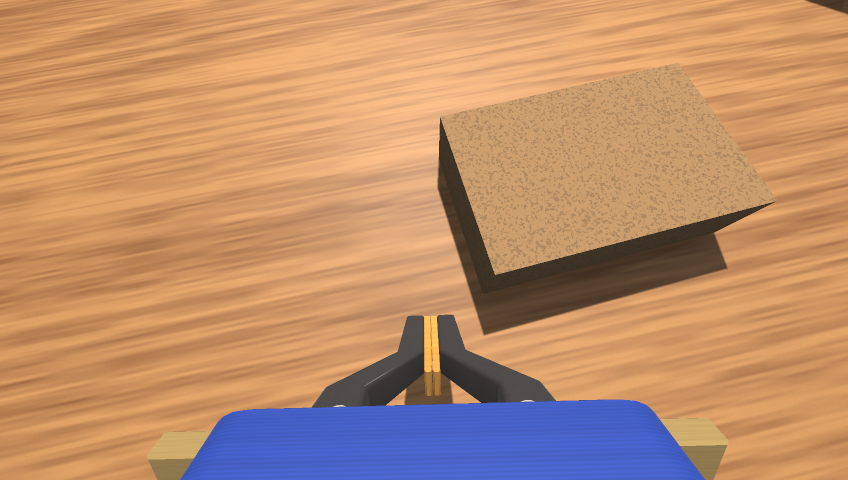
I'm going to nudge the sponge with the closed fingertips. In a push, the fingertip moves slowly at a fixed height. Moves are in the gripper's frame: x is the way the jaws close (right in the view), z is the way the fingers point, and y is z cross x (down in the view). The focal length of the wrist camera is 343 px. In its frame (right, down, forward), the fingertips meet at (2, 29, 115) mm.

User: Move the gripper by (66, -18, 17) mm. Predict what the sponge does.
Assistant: It slides along with almost no turn.
